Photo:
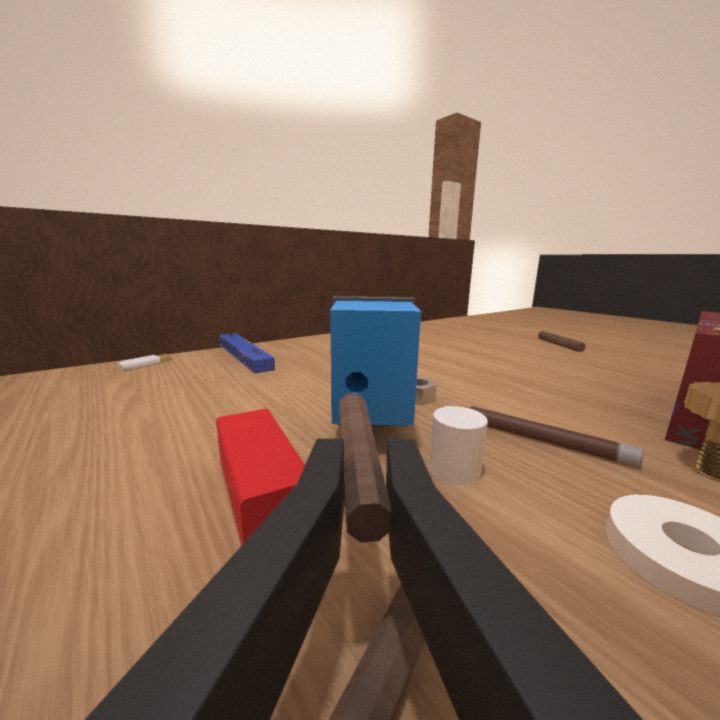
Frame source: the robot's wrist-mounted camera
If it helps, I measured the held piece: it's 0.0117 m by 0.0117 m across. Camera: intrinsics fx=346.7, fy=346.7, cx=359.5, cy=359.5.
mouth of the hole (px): [356, 382]
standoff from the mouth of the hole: 25.7 mm
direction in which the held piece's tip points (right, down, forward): [-0.08, -0.28, 0.96]

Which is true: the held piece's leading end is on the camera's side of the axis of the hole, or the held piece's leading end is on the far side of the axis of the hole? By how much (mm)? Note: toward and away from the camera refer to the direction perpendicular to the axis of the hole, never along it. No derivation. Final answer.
1.8 mm to the far side

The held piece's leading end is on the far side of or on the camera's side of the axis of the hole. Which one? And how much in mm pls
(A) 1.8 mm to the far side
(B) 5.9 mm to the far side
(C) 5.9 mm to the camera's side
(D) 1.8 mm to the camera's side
A
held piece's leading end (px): [352, 405]
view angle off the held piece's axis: 23.9°
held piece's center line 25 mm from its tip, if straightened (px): [349, 431]
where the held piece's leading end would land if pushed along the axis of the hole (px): [354, 385]

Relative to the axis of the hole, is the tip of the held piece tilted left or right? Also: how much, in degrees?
5.6° left

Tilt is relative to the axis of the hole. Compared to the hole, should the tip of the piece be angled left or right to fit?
Right.

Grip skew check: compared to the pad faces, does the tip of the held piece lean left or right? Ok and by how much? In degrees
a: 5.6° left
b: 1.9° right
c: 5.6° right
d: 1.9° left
a

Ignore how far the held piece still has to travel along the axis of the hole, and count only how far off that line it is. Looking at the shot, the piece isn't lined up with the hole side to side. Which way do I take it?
Right

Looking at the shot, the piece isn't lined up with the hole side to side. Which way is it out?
Left
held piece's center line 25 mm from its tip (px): [356, 431]
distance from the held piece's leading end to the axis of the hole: 2.2 mm
